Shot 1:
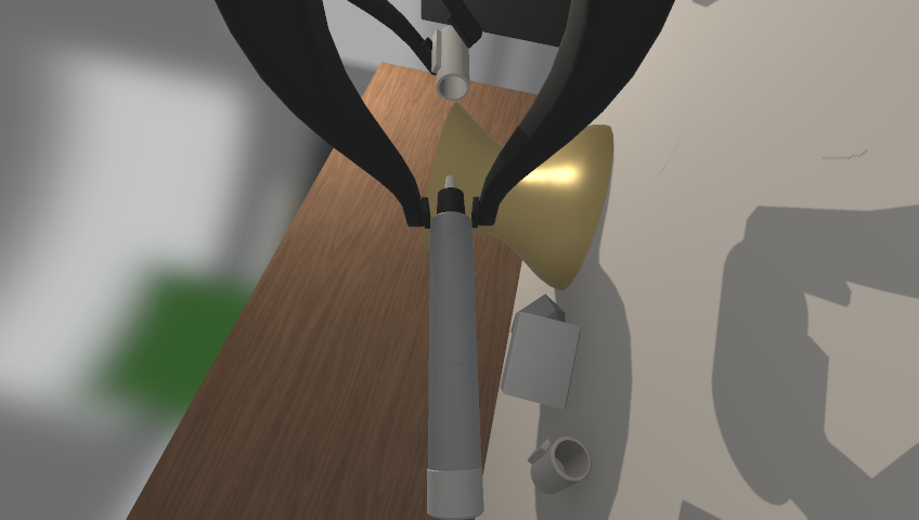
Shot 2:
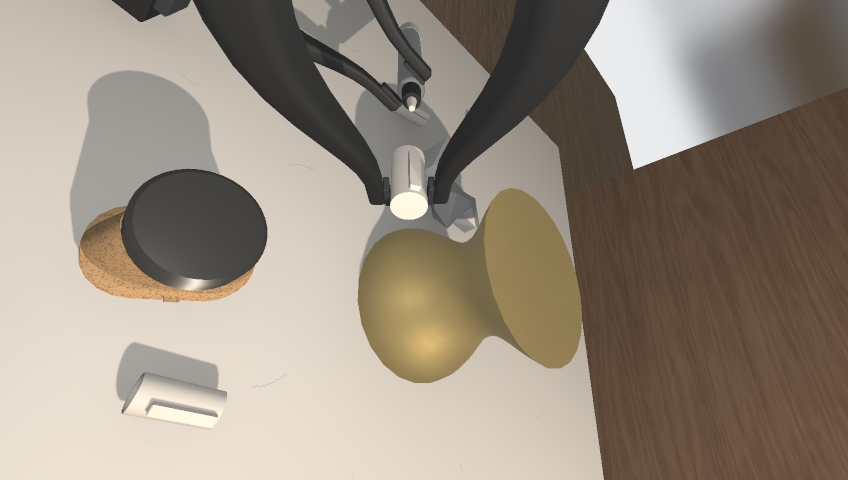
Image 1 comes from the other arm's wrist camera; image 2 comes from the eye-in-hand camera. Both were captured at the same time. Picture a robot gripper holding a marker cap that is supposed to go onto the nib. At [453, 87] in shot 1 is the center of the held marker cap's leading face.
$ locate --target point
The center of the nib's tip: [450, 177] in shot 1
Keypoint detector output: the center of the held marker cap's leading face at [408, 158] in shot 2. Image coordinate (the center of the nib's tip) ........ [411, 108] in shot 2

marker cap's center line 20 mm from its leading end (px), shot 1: [453, 55]
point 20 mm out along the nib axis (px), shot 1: [449, 137]
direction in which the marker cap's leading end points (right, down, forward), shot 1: [0.01, 0.92, -0.40]
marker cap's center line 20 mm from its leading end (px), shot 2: [408, 188]
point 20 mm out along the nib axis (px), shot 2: [412, 128]
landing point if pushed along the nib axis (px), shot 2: [407, 108]
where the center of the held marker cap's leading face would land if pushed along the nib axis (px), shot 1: [454, 175]
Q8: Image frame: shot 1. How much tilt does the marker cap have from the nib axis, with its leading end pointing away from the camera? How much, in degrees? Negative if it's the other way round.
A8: -1
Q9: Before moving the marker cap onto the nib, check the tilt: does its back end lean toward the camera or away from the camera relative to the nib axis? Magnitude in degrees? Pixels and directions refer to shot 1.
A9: away, 1°
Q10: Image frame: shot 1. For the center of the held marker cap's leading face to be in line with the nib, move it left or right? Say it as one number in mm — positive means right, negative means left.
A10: -1.8
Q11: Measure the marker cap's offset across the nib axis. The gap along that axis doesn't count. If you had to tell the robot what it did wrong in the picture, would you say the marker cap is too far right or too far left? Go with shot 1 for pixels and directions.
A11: I'd say it's too far right.
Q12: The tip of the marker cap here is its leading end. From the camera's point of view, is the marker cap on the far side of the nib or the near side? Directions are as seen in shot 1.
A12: The near side
